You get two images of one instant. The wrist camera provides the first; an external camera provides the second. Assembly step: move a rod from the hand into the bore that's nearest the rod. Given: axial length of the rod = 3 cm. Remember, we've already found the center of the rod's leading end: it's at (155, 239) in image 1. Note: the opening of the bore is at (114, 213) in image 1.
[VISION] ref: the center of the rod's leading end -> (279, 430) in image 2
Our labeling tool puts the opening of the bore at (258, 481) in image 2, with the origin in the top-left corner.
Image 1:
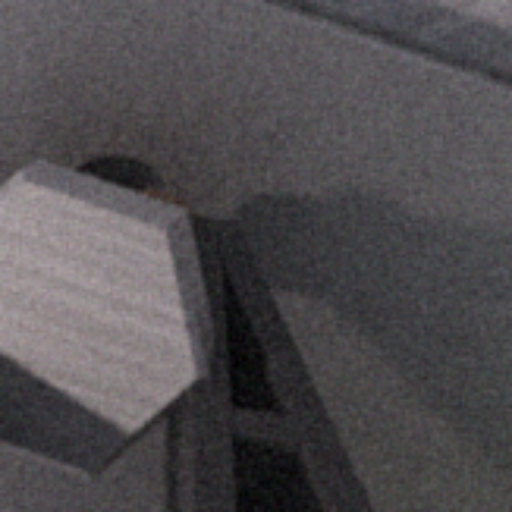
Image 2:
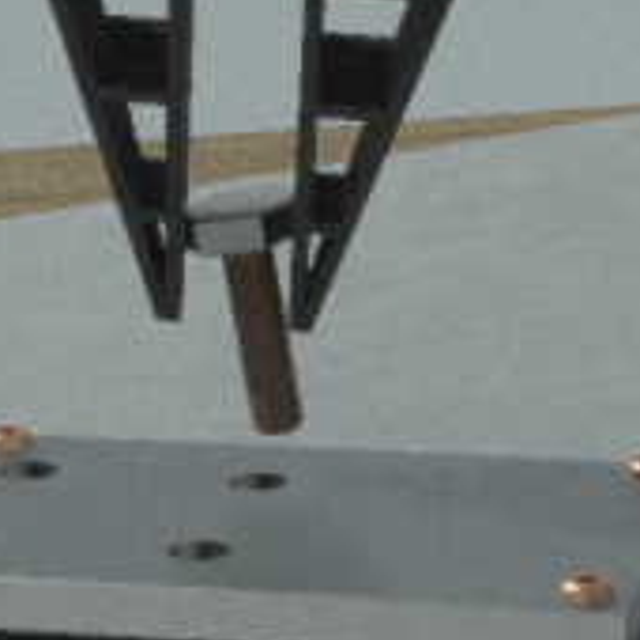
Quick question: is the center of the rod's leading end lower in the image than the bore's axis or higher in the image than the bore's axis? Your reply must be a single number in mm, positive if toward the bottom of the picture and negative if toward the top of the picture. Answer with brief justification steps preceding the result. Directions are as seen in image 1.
Tip at (155, 239), bore at (114, 213)
Gap along the axis ≈ 6.9 mm
Pushed straight in, it lands at (158, 220)
Its miss has a component of 7.3 px toward the bottom of the picture
Scale that way ≈ 14.49 px/mm
Offset = 7.3 / 14.49 = 0.5 mm
Answer: +0.5
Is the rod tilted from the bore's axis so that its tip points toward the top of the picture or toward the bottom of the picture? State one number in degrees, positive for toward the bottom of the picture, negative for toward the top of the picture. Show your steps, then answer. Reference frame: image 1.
Tip at (155, 239)
30 mm back along its center line: (56, 326)
If it were straight, that would be at (137, 341)
The difference has a component of 13.0 px toward the top of the picture
At about 18.33 px/mm, that's 13.0 / 18.33 = 0.7 mm
Its rear end leans asin(0.7 / 30) = 1° that way, so its tip points toward the bottom of the picture
Answer: +1
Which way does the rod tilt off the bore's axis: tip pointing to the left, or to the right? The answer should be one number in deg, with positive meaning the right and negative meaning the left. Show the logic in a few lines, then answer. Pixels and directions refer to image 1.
Tip at (155, 239)
30 mm back along its center line: (56, 326)
If it were straight, that would be at (137, 341)
The difference has a component of 81.9 px to the left
At about 18.73 px/mm, that's 81.9 / 18.73 = 4.4 mm
Its rear end leans asin(4.4 / 30) = 8° that way, so its tip points to the right
Answer: +8
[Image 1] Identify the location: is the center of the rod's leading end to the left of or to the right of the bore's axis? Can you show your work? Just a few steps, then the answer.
Tip at (155, 239), bore at (114, 213)
Gap along the axis ≈ 6.9 mm
Pushed straight in, it lands at (158, 220)
Its miss has a component of 43.9 px to the right
Scale that way ≈ 14.69 px/mm
Offset = 43.9 / 14.69 = 3.0 mm
Answer: right
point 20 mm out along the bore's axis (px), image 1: (99, 270)
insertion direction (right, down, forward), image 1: [0.03, -0.16, 0.99]
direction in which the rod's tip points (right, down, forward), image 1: [0.17, -0.13, 0.98]
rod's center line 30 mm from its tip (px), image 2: (238, 203)
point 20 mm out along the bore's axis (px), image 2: (253, 331)
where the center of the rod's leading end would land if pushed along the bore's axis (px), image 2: (281, 481)
